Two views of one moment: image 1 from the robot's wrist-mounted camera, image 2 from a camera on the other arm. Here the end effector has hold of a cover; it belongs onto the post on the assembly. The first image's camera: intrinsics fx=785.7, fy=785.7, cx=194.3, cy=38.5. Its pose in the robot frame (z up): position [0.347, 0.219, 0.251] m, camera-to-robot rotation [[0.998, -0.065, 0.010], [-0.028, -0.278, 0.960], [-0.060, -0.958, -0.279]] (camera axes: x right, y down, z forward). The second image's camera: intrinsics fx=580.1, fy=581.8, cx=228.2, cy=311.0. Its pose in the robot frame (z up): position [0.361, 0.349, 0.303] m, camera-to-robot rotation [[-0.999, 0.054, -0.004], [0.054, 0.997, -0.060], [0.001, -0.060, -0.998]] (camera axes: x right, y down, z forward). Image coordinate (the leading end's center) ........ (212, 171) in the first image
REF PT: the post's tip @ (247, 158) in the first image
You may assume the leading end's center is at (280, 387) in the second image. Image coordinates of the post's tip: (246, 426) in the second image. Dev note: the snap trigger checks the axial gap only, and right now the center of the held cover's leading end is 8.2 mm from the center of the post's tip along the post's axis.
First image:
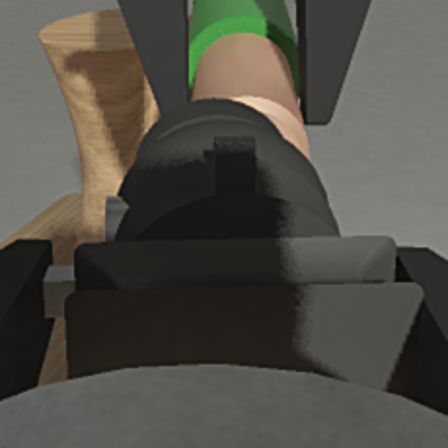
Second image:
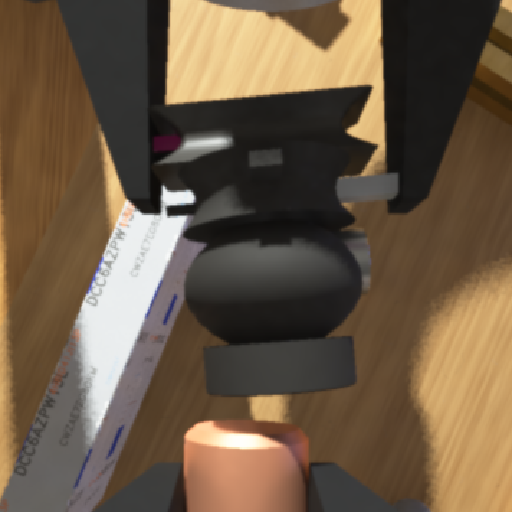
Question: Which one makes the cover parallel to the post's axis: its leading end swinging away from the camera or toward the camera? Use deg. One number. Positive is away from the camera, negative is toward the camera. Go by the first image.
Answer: -1
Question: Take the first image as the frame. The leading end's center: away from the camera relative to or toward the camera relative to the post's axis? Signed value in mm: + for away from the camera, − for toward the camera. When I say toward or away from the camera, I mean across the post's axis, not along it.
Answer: -1
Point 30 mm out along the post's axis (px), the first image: (251, 234)
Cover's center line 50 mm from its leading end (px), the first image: (239, 333)
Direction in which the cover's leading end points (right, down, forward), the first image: [-0.05, -0.26, 0.96]
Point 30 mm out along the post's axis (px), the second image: (248, 281)
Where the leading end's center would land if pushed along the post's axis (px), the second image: (280, 428)
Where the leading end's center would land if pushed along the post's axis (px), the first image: (213, 154)
